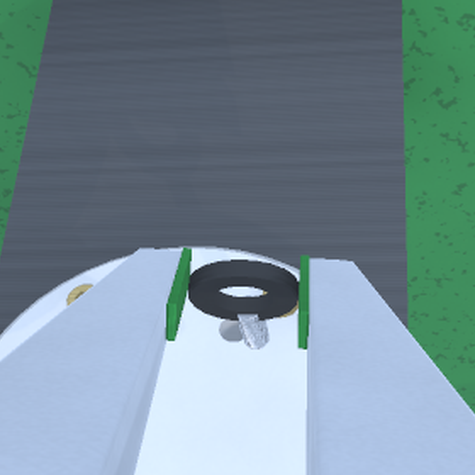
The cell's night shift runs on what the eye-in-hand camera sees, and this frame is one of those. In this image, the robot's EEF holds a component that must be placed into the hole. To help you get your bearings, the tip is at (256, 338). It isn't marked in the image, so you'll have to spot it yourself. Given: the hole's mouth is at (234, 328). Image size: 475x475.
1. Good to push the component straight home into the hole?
No. Swing the component's back end 2.3° right and 9.1° farther from the camera, pivoting on its tip. Shift the component 3.1 mm left and 9.8 mm farther from the camera. Then guide it straight in.
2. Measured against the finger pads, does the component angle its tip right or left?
Right
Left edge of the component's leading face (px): (243, 340)
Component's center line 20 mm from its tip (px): (240, 280)
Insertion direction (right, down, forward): [0.12, 0.59, 0.80]
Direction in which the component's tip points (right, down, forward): [0.14, 0.45, 0.88]
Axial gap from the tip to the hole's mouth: 11.0 mm
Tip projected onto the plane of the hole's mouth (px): (263, 375)
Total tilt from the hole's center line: 9.4°
